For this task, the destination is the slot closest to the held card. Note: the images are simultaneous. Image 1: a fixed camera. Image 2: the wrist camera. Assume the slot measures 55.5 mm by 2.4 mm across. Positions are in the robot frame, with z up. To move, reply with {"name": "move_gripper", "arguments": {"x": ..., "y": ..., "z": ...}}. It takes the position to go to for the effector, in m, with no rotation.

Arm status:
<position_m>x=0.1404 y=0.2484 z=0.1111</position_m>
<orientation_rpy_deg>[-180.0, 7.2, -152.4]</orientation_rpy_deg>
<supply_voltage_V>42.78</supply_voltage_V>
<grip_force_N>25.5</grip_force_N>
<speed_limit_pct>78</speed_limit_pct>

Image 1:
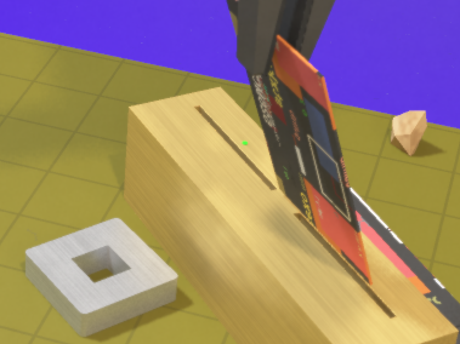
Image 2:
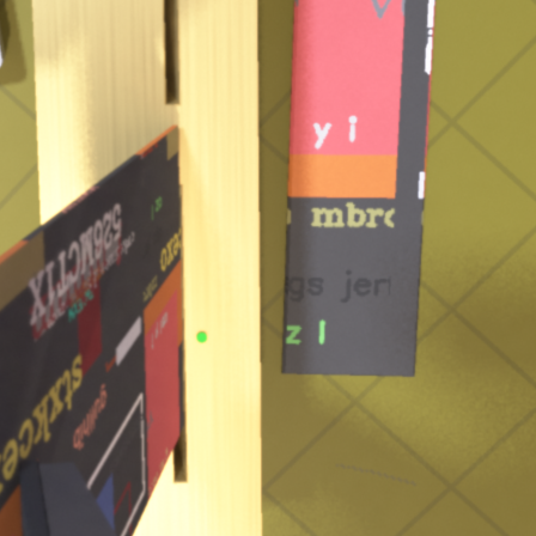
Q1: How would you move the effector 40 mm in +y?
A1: {"name": "move_gripper", "arguments": {"x": 0.1404, "y": 0.2884, "z": 0.1111}}
